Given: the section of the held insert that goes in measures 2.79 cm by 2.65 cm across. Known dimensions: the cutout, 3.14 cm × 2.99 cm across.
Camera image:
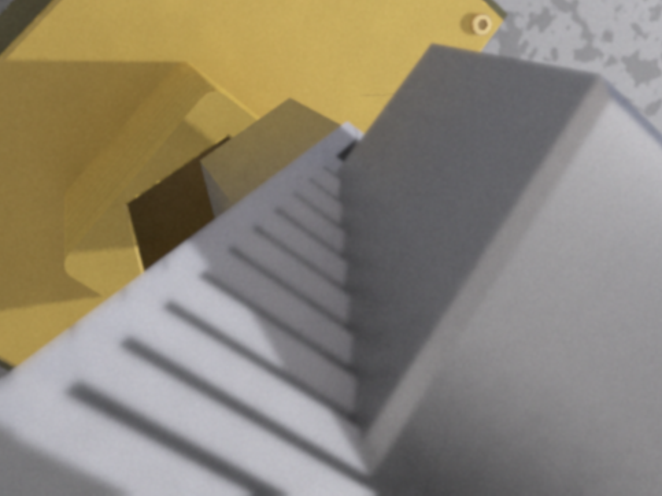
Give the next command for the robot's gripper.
Shift the held insert 8.7 mm to the left and 10.0 mm toward the bottom of the picture. Then slide it straight in.

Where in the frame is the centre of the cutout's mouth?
(219, 229)

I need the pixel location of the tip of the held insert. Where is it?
(283, 185)

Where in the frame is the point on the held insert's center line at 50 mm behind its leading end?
(404, 298)

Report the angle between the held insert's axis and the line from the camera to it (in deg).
21.1 degrees

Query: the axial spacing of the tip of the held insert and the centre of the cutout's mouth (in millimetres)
11.2 mm

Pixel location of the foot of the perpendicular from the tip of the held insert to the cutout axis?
(231, 253)

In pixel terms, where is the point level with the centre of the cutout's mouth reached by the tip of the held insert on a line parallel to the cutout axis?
(267, 167)
